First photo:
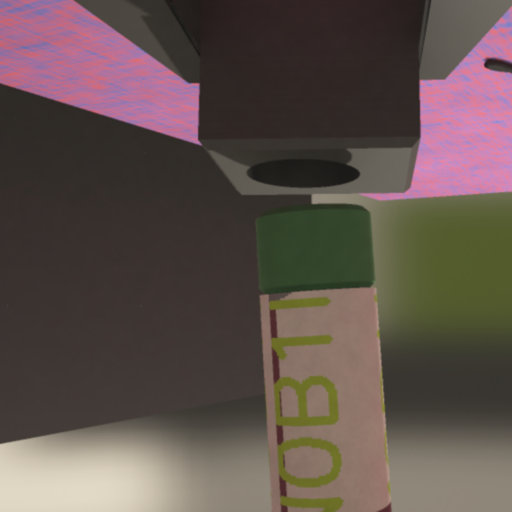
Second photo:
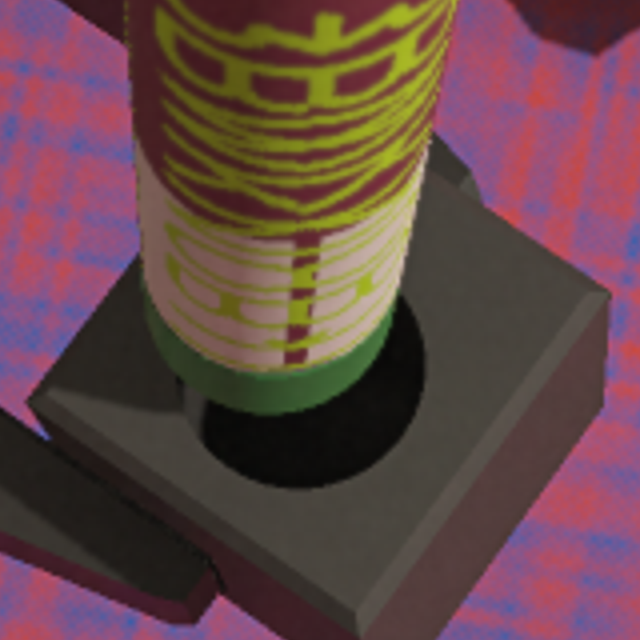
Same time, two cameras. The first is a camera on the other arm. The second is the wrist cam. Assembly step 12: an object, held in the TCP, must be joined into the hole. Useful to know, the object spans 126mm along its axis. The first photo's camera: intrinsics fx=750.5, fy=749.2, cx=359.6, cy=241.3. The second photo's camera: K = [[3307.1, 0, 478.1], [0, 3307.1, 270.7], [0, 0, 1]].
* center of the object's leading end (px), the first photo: [313, 211]
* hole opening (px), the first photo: [303, 174]
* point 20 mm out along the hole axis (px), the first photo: [302, 297]
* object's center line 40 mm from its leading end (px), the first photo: [329, 473]
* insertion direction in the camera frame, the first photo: [-0.01, -0.99, 0.17]
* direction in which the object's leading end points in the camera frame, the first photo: [-0.07, -0.99, 0.09]
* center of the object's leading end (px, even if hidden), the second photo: [269, 295]
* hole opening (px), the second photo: [301, 366]
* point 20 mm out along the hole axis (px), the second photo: [279, 295]
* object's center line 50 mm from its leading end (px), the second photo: [285, 65]
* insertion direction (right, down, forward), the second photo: [0.02, 0.27, 0.96]
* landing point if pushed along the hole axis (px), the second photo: [276, 319]
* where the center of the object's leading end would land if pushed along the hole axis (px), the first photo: [313, 168]

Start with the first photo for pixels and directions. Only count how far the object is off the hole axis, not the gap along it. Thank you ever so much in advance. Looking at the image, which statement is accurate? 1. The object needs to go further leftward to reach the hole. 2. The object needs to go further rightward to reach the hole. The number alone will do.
1

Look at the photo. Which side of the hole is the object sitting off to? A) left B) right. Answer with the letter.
B

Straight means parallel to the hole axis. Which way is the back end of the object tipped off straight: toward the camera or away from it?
The back end is tipped away from the camera.

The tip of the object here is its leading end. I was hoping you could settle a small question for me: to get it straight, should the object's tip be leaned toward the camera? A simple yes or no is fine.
No

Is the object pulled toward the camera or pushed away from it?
pulled

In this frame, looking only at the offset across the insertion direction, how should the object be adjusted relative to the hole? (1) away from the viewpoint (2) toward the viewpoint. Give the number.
1

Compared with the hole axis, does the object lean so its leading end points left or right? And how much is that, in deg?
left, 4°

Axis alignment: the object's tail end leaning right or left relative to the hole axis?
right
